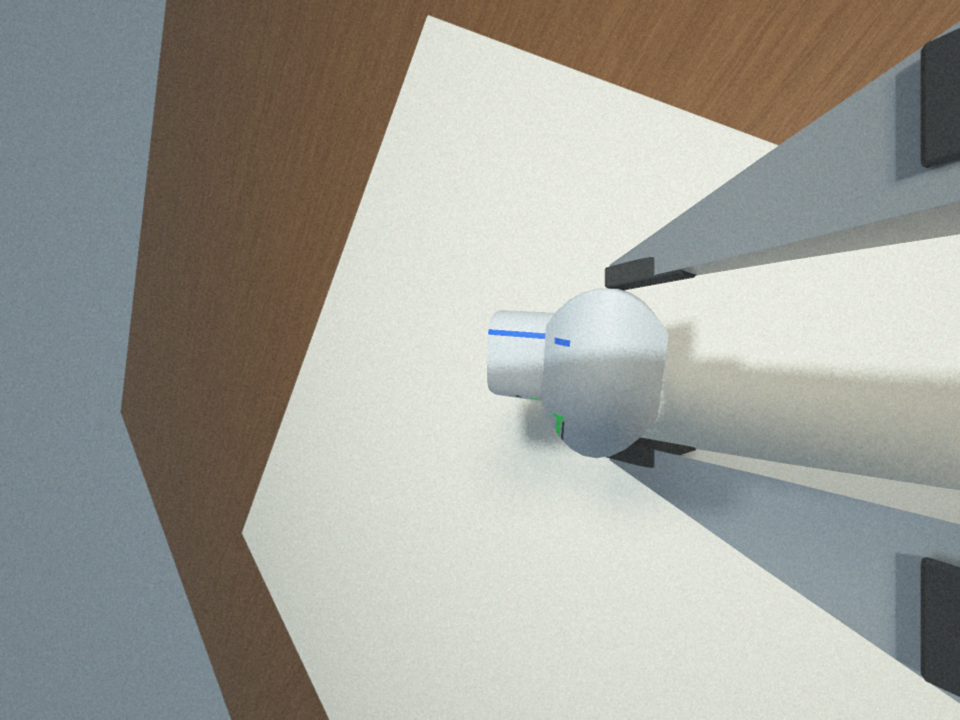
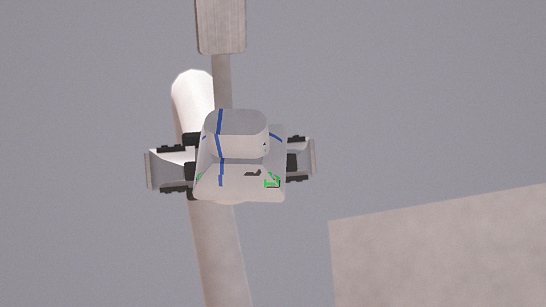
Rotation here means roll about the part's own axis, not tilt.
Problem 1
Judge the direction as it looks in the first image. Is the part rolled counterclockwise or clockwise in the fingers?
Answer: counterclockwise
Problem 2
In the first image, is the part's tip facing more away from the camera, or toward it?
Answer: away
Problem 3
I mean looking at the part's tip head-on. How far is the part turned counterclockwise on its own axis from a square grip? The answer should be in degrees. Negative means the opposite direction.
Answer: -11
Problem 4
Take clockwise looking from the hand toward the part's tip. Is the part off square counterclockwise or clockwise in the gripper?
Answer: counterclockwise
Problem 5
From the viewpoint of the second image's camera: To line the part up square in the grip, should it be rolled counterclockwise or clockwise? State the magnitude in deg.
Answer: counterclockwise, 11°
